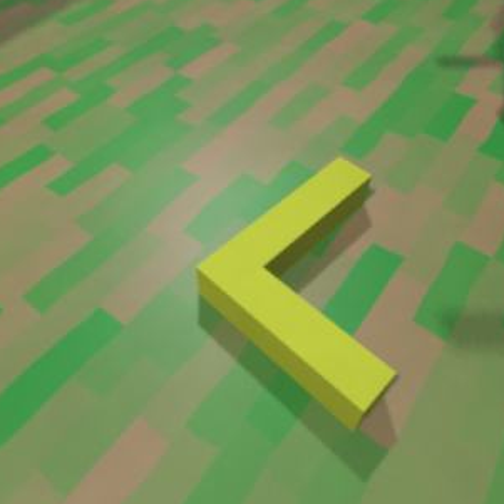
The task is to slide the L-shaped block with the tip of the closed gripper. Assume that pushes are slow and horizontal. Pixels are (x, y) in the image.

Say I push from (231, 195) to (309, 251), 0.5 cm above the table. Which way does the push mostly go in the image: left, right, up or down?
right

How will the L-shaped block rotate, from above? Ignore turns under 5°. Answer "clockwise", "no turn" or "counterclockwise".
clockwise
